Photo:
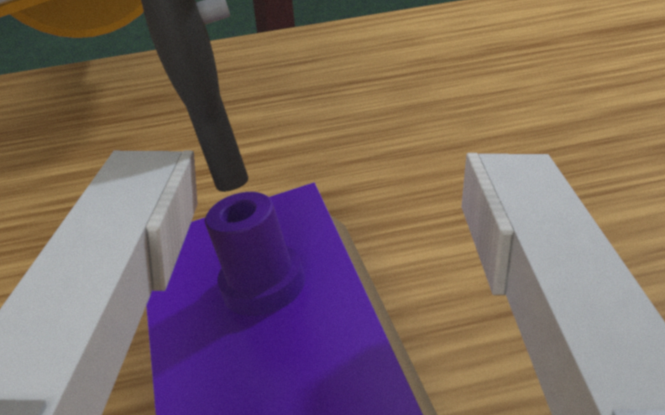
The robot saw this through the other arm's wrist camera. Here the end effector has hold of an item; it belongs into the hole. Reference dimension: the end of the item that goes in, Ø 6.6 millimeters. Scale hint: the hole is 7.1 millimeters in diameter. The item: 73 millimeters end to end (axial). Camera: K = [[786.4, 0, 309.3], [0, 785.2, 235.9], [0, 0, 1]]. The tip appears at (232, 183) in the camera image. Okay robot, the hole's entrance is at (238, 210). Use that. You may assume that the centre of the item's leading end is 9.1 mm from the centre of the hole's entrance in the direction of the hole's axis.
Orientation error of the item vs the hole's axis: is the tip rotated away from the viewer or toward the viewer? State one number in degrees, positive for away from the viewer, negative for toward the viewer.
-8.0

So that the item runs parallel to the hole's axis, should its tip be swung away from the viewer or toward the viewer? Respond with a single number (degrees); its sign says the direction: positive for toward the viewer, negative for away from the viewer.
-8.0

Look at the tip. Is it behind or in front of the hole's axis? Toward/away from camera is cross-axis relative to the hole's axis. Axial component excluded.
In front

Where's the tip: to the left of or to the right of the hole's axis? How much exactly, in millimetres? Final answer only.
0.7 mm right

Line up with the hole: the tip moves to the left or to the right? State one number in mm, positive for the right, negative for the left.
-0.7

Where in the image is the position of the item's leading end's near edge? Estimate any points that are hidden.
(234, 190)

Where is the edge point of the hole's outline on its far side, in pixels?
(235, 202)

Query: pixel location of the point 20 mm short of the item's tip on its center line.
(198, 86)

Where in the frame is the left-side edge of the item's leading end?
(216, 189)

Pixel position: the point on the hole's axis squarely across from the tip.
(225, 174)

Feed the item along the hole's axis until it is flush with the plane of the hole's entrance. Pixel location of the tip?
(245, 221)

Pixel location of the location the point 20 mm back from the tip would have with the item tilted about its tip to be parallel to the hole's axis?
(201, 91)
